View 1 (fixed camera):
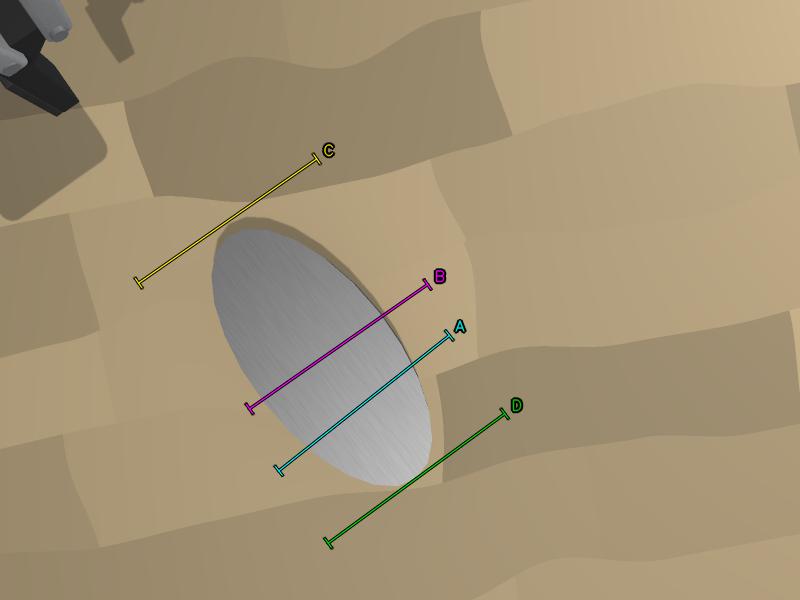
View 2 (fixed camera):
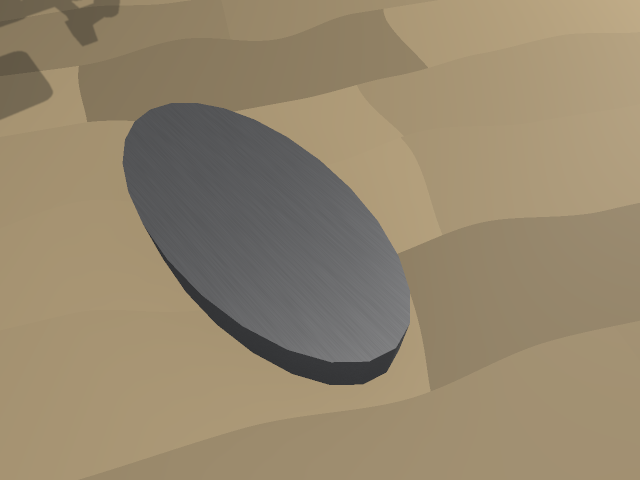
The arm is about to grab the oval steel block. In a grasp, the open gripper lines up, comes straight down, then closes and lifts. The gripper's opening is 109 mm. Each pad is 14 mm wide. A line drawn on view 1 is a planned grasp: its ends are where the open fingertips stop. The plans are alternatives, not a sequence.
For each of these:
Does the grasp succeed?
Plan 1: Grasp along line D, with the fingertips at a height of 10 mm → No
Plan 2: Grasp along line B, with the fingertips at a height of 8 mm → Yes
